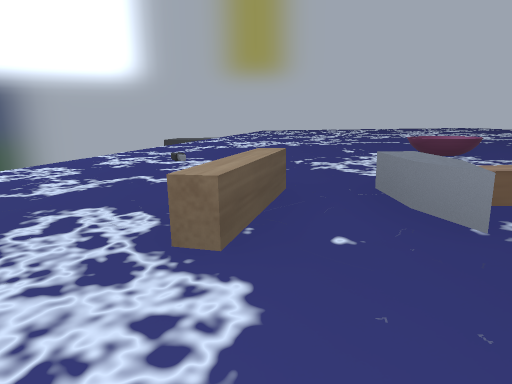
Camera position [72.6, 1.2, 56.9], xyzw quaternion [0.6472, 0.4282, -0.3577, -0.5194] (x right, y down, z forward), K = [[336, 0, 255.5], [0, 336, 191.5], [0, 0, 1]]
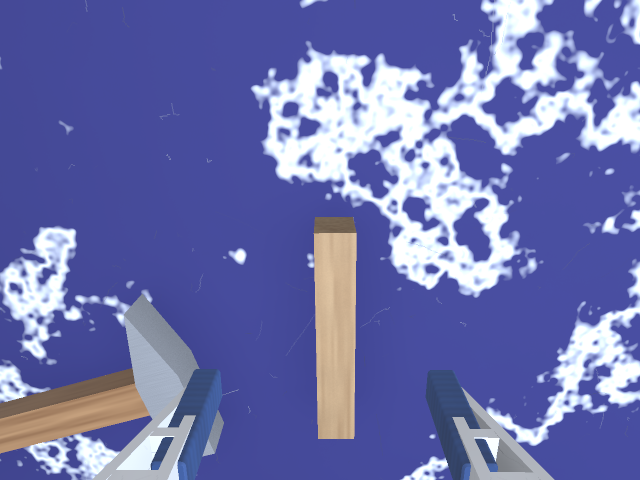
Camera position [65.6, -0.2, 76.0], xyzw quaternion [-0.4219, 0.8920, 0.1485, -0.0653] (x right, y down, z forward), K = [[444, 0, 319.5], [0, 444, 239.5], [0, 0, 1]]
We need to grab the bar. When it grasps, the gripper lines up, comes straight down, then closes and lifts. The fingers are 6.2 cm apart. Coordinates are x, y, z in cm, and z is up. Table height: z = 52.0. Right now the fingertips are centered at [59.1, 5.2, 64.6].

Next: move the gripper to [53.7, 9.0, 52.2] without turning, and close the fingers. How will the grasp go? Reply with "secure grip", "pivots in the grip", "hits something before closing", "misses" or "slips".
secure grip
